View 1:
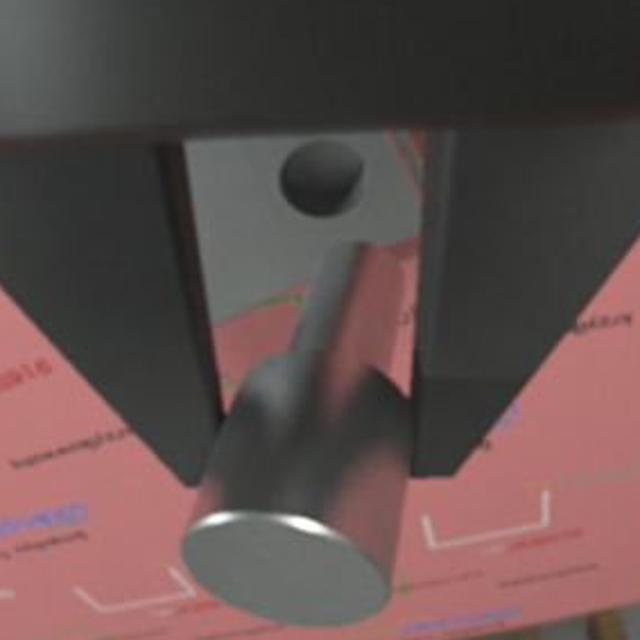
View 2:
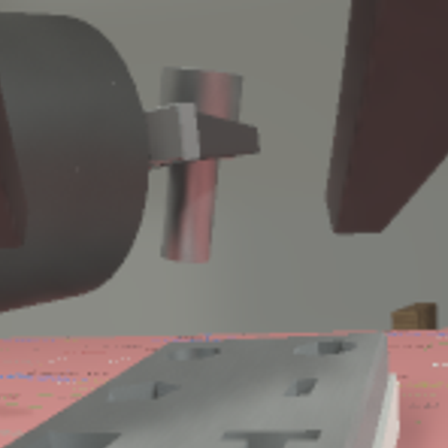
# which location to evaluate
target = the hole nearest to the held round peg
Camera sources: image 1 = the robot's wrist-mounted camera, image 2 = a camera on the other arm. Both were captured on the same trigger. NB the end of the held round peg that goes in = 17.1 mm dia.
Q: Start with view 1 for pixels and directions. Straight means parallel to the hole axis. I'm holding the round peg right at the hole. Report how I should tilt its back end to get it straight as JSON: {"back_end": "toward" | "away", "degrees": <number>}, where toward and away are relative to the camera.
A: {"back_end": "toward", "degrees": 2}
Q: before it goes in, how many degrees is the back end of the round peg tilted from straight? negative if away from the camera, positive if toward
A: -2°
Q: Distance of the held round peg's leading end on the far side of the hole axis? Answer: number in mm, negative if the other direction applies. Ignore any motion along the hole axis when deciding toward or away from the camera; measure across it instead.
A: +7
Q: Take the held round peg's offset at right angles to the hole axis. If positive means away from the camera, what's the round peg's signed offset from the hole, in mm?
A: +7 mm
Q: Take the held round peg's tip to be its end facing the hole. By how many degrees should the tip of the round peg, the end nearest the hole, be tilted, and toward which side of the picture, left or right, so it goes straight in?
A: 13° to the left
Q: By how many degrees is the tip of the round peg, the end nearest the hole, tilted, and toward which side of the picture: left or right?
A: 13° to the right
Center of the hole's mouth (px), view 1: (323, 180)
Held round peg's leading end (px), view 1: (360, 279)
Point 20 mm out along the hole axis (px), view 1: (327, 220)
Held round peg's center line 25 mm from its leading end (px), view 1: (337, 368)
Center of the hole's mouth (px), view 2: (192, 353)
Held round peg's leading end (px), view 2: (184, 257)
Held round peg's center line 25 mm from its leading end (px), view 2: (191, 185)
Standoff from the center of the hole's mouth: 32 mm
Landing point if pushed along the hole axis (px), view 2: (194, 348)
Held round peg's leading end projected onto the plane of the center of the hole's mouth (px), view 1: (348, 205)
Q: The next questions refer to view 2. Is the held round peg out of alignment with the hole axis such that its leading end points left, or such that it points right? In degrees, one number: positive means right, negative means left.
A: -11
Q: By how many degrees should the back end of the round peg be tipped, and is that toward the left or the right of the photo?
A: 11°, toward the left.
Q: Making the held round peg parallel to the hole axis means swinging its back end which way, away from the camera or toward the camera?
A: Away
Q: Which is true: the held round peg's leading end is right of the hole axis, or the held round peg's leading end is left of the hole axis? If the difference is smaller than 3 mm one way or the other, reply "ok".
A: ok
